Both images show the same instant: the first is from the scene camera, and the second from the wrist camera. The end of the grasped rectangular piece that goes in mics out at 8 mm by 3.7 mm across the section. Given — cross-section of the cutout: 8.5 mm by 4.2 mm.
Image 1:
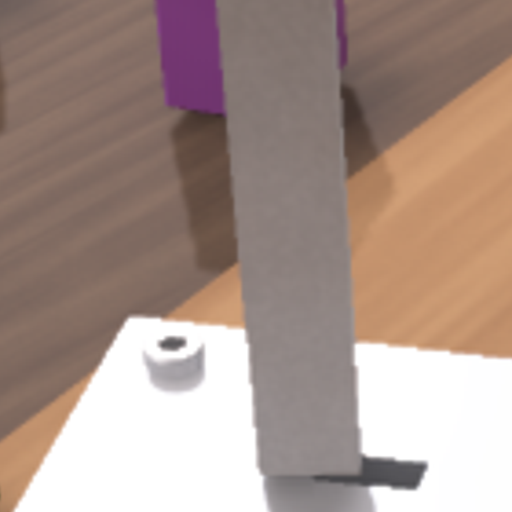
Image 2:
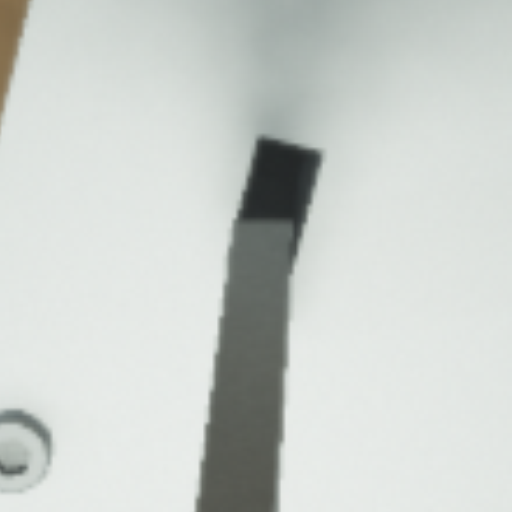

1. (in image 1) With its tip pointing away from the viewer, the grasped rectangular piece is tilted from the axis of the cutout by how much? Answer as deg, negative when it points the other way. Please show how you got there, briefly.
Tip at (310, 464)
30 mm back along its center line: (284, 114)
If it were straight, that would be at (284, 114)
The difference has a component of 0.0 px away from the viewer
At about 6.78 px/mm, that's 0.0 / 6.78 = 0.0 mm
Its back end leans asin(0.0 / 30) = 0° that way
=> 0

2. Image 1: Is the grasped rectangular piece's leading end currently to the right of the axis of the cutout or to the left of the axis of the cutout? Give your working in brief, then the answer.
Tip at (310, 464), cutout at (371, 470)
Gap along the axis ≈ 0.2 mm
Pushed straight in, it lands at (310, 466)
Its miss has a component of 60.4 px to the left
Scale that way ≈ 12.91 px/mm
Offset = 60.4 / 12.91 = 4.7 mm
=> Left

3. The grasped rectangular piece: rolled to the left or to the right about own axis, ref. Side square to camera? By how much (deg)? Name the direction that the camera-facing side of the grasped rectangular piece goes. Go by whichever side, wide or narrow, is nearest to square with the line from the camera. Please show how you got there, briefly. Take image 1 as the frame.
Across its tip, its midline runs from (259, 464) to (361, 464)
Square to the camera, that would run from (259, 467) to (361, 461)
So it's rolled about 5° to the left
=> Left, 5°

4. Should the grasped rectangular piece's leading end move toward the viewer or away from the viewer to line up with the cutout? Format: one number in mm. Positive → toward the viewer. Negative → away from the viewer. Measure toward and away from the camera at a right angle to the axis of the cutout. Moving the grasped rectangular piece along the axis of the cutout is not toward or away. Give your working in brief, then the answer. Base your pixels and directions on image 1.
Image 1: tip at (310, 464), cutout at (371, 470)
Image 2: tip at (261, 280), cutout at (274, 206)
Let g be the gap along the axis, d the offset away from image 1's camera, and s the offset to the right in image 1
s ≈ -4.7 mm
In image 1 it looks 0.7 mm out along the axis: 0.83 g + 0.56 d + 0.01 s = 0.7
In image 2 it looks -0.4 mm across the axis (right is positive): -0.99 d - 0.14 s = -0.4
Solving: g = 0.2 mm, d = 1.1 mm
=> 1.1

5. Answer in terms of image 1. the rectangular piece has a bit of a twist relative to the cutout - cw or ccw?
ccw

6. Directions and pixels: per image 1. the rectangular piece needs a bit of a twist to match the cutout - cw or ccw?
cw
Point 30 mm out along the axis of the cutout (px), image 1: (350, 120)
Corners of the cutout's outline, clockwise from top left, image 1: (325, 449), (431, 462), (417, 492), (311, 479)
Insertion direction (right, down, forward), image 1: [-0.01, 0.74, 0.67]
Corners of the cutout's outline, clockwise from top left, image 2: (258, 134), (325, 151), (291, 278), (224, 261)
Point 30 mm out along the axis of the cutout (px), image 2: (258, 396)
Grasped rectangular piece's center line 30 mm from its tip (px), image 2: (241, 483)
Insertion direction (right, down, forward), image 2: [0.03, -0.22, 0.97]
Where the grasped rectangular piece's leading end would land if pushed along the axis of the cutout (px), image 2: (261, 279)
